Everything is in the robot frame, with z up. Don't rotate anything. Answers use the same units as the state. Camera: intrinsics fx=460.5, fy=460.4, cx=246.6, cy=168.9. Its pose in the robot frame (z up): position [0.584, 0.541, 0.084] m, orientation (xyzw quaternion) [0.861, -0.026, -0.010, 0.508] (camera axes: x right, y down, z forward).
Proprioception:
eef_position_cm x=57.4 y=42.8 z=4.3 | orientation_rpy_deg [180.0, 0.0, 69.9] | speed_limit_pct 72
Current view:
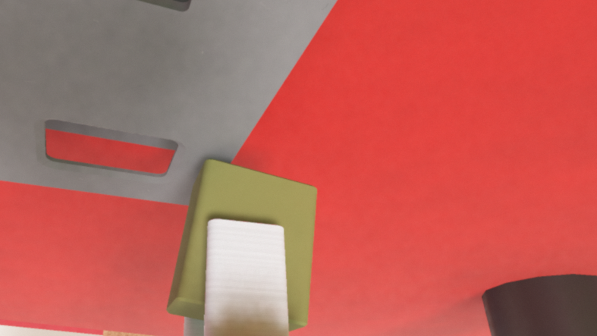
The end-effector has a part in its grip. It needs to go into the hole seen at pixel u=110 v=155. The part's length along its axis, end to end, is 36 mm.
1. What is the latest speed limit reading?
72%

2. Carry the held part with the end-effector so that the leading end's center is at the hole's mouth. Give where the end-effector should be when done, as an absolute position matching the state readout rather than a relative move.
x=53.7 y=44.0 z=3.9
